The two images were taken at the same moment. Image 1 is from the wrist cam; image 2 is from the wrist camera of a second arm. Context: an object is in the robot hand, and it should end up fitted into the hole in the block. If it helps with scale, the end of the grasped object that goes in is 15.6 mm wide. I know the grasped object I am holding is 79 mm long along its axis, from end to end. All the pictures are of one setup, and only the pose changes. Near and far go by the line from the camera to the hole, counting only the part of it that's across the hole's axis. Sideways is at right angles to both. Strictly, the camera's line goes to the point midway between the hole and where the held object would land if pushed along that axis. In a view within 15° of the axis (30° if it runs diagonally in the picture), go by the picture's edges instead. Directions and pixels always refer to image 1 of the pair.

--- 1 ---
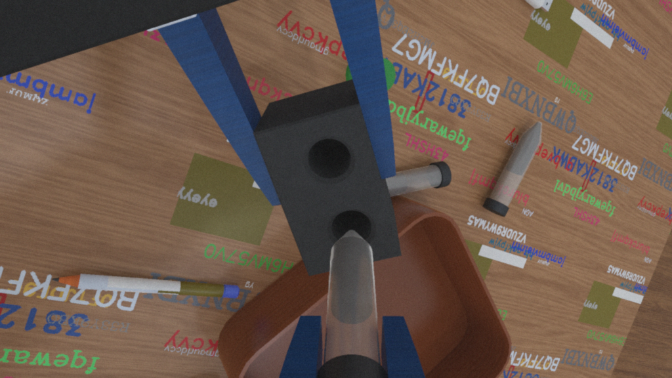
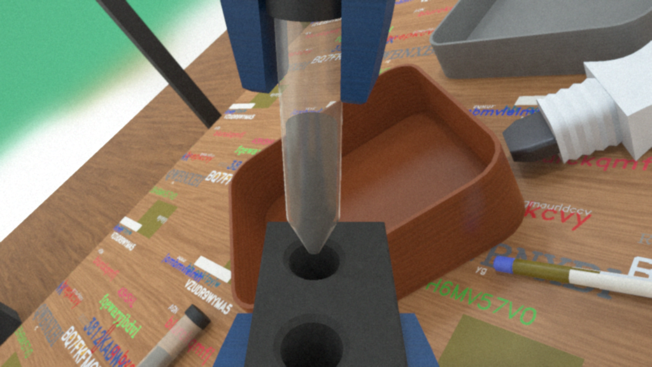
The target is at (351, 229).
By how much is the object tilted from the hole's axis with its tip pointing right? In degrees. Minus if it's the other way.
0

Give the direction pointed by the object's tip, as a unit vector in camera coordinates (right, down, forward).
[0.03, -0.45, 0.89]

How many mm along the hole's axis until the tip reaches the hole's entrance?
3.1 mm

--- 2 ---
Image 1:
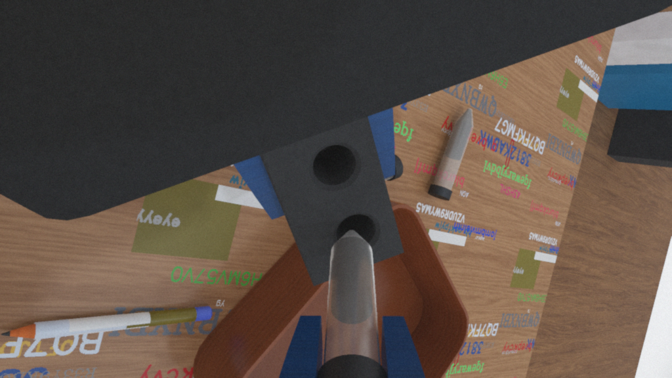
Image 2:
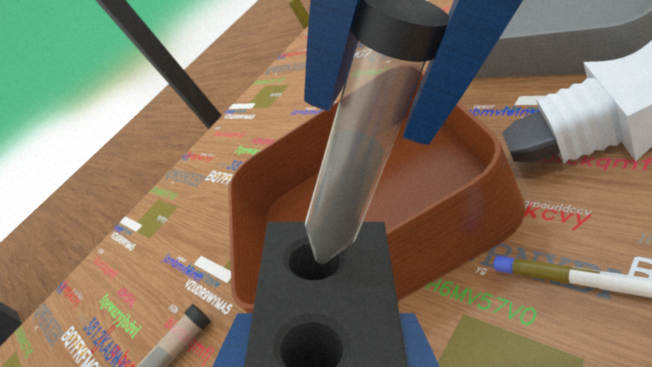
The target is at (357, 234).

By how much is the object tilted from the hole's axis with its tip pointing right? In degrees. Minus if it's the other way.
12

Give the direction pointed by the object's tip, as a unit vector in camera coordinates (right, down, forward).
[0.03, -0.45, 0.89]

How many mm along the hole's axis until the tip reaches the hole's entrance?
0.6 mm

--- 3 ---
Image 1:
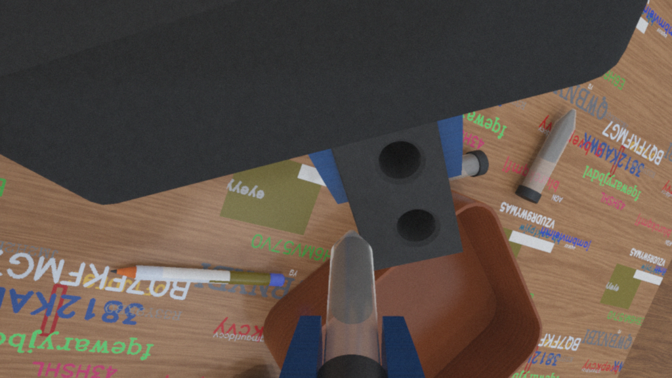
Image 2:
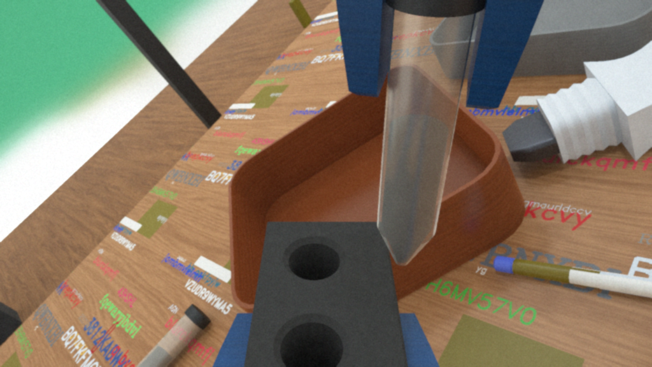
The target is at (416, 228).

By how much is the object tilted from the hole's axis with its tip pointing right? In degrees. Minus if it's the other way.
0

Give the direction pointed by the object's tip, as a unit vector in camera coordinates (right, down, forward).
[0.03, -0.45, 0.89]

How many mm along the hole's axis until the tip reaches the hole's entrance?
8.3 mm

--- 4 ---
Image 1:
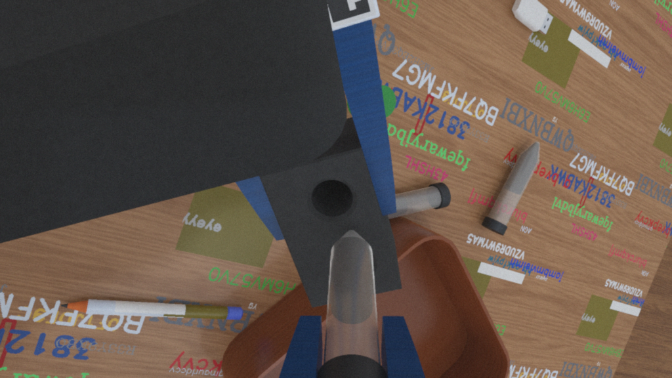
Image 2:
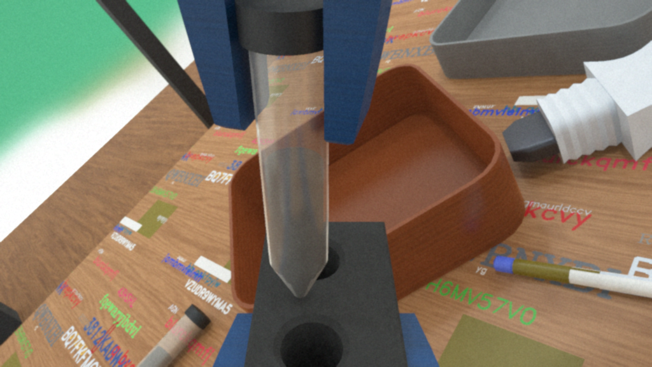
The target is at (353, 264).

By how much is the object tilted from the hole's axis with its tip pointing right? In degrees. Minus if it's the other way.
0

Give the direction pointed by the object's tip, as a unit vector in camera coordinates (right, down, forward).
[0.03, -0.45, 0.89]

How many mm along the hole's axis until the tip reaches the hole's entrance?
1.8 mm

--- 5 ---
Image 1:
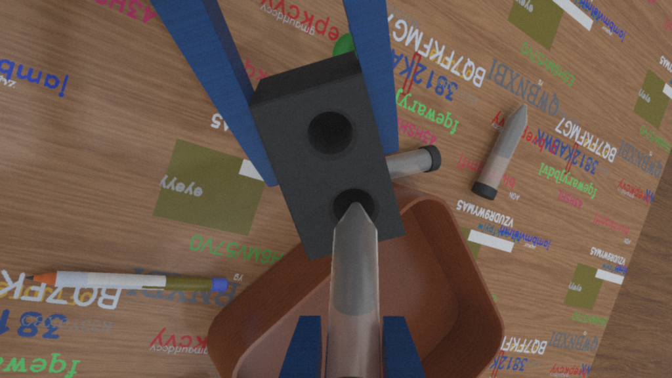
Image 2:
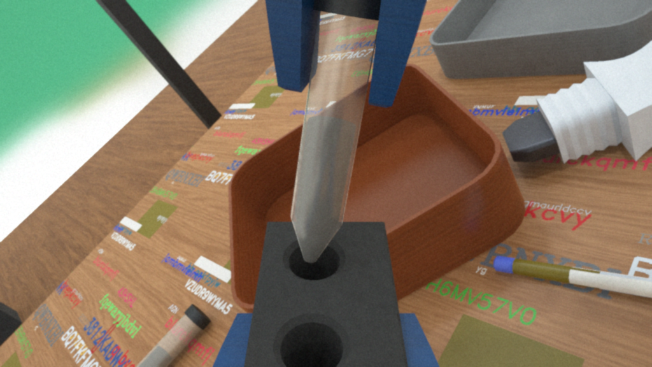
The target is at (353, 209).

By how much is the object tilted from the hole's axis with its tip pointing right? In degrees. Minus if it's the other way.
7

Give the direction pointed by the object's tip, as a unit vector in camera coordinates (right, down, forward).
[0.05, -0.67, 0.74]

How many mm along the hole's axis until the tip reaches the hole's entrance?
0.7 mm
